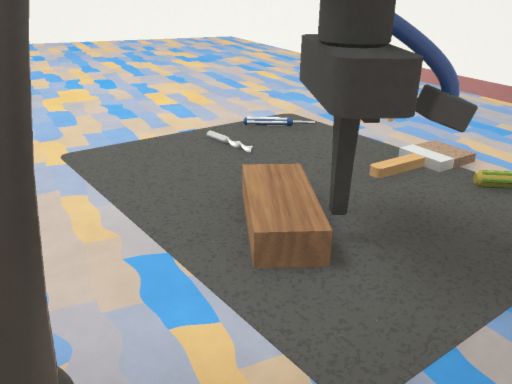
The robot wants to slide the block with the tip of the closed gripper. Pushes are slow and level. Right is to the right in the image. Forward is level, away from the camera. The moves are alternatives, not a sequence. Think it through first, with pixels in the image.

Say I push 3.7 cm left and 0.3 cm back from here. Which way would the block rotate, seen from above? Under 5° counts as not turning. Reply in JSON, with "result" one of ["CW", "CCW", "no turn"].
Center of mass: (280, 208)
Path: (337, 212) to (295, 213)
Looking along the push, its line passes 2.8 cm left of the center of mass.
Pushing on the left turns it clockwise.
Answer: {"result": "CW"}

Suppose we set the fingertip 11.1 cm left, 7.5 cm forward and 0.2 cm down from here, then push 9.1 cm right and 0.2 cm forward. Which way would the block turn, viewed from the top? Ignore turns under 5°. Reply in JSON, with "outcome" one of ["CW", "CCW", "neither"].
Center of mass: (280, 208)
Path: (217, 180) to (307, 180)
Looking along the push, its line passes 5.3 cm left of the center of mass.
Pushing on the left turns it clockwise.
Answer: {"outcome": "CW"}

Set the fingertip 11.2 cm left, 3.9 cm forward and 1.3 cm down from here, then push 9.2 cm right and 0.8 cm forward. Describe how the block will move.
Center of mass: (280, 208)
Path: (213, 205) to (308, 203)
Looking along the push, its line passes 2.0 cm left of the center of mass.
Pushing on the left turns it clockwise.
Answer: It slides, and turns clockwise by about 40° (seen from above).

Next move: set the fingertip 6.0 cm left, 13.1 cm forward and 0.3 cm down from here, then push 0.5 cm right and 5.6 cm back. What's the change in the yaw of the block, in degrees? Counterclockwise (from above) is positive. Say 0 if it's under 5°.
Center of mass: (280, 208)
Path: (266, 163) to (272, 182)
Looking along the push, its line passes 0.2 cm right of the center of mass.
That leaves almost no lever to turn it.
Answer: 0

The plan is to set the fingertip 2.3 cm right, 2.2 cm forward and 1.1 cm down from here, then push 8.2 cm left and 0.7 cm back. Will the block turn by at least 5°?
Center of mass: (280, 208)
Path: (357, 213) to (269, 215)
Looking along the push, its line passes 0.8 cm left of the center of mass.
Pushing on the left turns it clockwise.
Answer: Yes
